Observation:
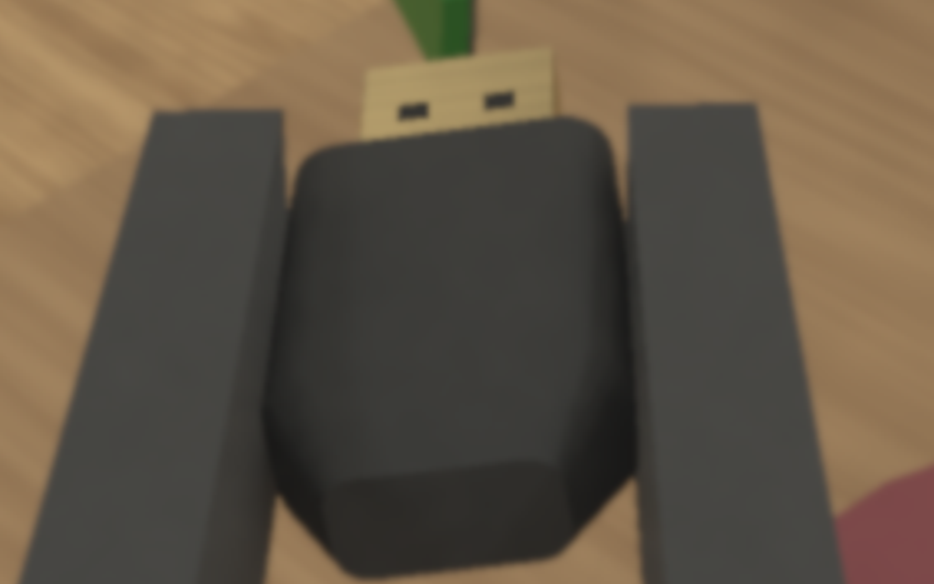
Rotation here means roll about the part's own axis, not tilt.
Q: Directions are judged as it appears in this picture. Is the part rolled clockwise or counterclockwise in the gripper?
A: Counterclockwise
